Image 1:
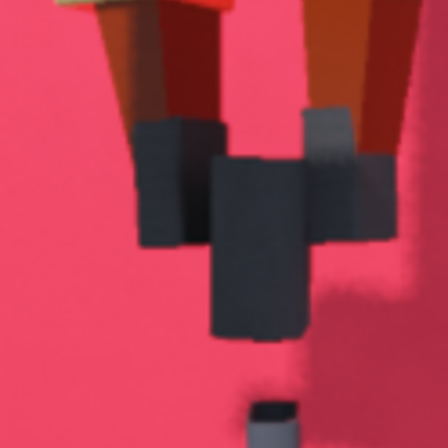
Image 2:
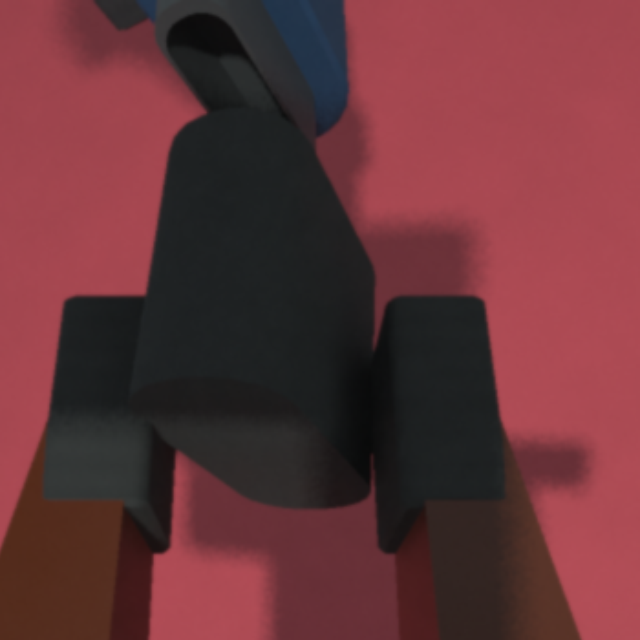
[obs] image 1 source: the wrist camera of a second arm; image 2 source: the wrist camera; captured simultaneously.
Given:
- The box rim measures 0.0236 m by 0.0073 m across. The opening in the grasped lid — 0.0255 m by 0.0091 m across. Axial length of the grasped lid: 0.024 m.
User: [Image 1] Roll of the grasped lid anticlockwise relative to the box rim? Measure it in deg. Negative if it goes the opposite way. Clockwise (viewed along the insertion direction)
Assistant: -3
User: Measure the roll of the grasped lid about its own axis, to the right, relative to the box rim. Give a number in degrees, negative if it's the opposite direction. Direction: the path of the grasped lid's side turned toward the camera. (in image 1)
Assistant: -3
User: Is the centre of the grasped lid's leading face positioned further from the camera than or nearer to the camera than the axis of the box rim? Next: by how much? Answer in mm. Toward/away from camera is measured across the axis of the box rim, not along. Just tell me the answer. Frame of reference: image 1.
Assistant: 5.6 mm further
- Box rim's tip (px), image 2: [243, 105]
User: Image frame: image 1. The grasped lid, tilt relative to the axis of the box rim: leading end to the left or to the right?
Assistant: Left
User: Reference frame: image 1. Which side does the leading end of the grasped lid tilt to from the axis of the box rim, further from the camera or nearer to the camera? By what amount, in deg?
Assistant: 1° further
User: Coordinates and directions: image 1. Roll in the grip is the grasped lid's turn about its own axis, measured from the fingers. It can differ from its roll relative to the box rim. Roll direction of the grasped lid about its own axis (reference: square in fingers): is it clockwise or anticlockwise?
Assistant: Anticlockwise
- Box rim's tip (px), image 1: [273, 411]
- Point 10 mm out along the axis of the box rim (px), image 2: [241, 185]
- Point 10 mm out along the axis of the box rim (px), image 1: [270, 339]
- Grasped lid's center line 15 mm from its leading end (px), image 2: [271, 360]
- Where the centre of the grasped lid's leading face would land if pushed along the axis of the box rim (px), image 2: [281, 139]
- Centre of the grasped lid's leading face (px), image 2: [282, 223]
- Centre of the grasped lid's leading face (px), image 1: [261, 330]
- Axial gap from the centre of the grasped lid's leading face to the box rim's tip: 10.8 mm
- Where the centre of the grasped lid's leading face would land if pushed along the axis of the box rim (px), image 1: [264, 405]
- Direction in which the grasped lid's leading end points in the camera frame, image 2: [0.07, -0.92, 0.39]
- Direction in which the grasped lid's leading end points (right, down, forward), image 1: [-0.03, 0.99, 0.10]
